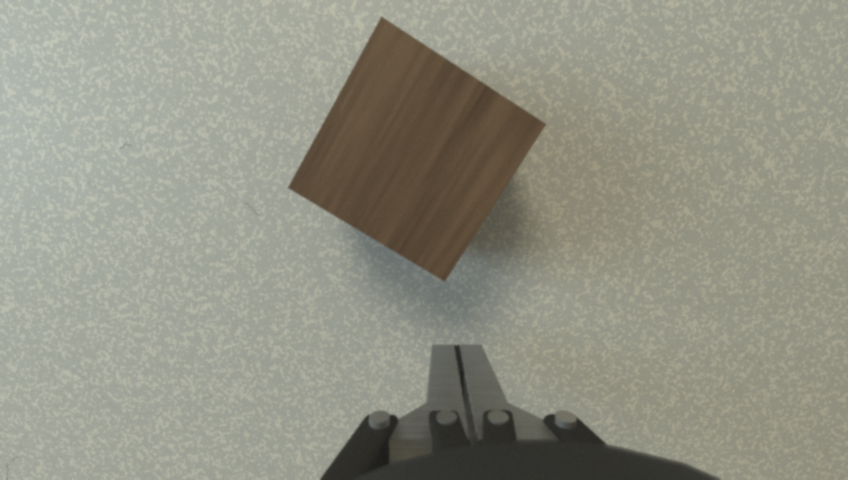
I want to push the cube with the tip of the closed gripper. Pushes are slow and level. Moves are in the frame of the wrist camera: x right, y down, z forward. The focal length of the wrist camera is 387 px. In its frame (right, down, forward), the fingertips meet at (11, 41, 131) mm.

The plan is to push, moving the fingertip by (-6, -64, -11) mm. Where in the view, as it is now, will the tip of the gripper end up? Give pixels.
(441, 164)

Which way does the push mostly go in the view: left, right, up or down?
up

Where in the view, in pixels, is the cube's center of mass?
(417, 159)

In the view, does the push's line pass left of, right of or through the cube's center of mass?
Right of it

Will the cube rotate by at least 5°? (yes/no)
yes
